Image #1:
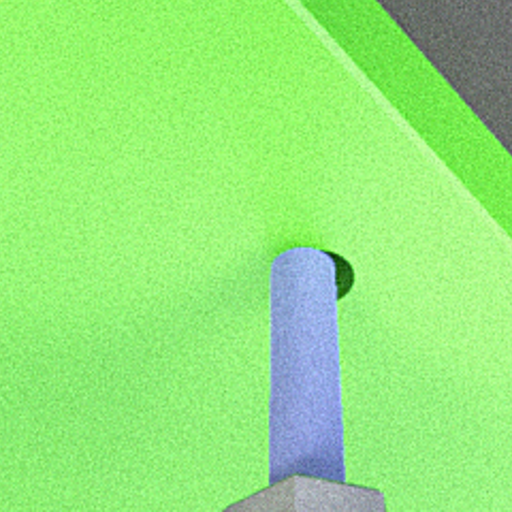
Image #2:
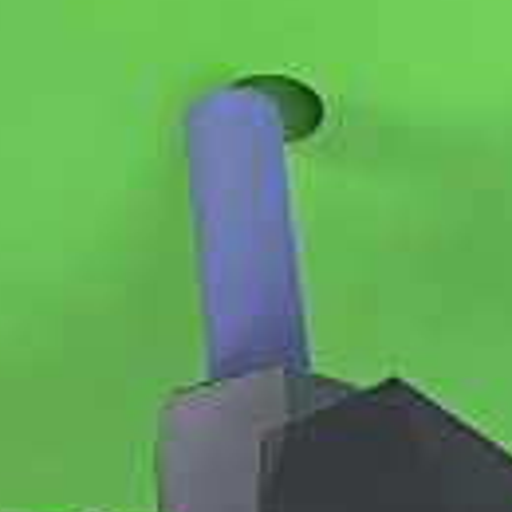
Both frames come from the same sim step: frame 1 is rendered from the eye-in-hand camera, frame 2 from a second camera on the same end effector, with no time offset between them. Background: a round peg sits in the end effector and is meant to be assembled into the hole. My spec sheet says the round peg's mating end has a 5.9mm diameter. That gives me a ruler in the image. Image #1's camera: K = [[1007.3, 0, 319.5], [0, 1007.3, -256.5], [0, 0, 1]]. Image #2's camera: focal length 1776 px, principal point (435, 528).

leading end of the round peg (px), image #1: (302, 266)
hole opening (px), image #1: (321, 277)
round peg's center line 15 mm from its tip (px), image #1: (306, 441)
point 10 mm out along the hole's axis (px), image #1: (320, 373)
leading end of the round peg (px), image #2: (230, 114)
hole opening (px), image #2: (272, 110)
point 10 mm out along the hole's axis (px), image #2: (264, 243)
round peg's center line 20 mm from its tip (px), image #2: (263, 409)
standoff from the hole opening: 0.6 mm
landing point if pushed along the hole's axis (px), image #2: (230, 107)
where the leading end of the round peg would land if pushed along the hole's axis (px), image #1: (302, 261)
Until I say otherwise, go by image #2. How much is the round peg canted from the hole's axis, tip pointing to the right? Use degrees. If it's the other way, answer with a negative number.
-8.4
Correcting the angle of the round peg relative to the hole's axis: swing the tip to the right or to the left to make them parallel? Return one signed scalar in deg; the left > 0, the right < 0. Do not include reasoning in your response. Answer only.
-8.4
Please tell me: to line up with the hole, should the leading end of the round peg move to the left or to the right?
right
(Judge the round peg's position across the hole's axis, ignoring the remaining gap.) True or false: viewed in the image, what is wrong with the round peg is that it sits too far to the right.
False
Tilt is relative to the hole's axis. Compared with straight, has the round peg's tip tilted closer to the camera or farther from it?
Closer to the camera.
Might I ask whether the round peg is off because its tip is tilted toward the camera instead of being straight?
Yes
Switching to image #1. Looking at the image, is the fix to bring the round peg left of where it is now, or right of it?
The fix is to bring it right.
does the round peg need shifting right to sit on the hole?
yes
